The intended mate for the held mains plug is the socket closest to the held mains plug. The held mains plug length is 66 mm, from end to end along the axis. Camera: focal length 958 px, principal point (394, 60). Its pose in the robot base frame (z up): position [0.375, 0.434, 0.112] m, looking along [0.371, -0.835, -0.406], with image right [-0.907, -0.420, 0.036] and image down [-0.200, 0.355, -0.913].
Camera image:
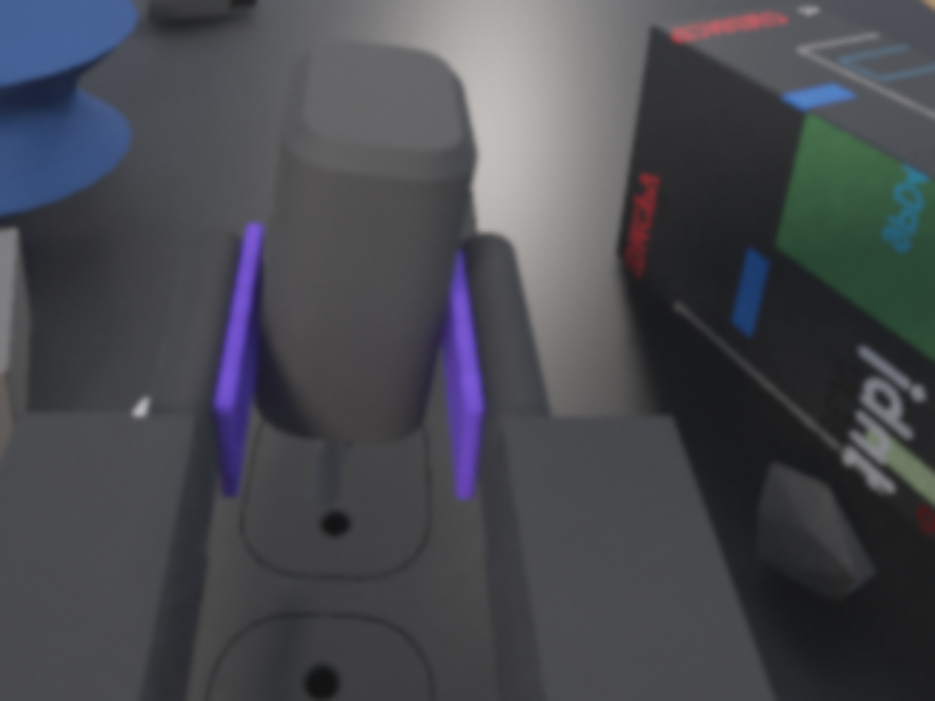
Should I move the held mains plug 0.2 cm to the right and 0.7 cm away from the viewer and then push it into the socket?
Not yet. Tilt the held mains plug's tail end 6.1° to the left, pivoting on its leading end. Twist it 2.5° clockwise, as seen from its tail end. Then make that move, and push it straight in.
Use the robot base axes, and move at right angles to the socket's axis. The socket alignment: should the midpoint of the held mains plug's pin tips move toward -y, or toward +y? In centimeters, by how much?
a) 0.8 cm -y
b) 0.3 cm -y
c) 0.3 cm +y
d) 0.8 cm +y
a
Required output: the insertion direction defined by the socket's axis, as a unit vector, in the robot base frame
[0.00, 0.00, -1.00]
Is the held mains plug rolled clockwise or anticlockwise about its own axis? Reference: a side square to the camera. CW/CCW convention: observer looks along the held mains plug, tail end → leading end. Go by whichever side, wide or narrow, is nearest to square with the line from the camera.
anticlockwise
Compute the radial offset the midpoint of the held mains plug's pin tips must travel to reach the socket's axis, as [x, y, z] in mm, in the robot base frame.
[1.6, -7.6, 0.0]
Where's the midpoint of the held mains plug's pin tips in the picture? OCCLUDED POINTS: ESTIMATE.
(326, 449)
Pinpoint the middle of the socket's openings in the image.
(339, 477)
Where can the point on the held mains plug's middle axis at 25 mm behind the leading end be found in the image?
(345, 328)
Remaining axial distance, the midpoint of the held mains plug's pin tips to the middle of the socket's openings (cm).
1.4 cm
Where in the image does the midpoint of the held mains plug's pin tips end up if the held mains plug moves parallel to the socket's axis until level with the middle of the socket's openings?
(326, 513)
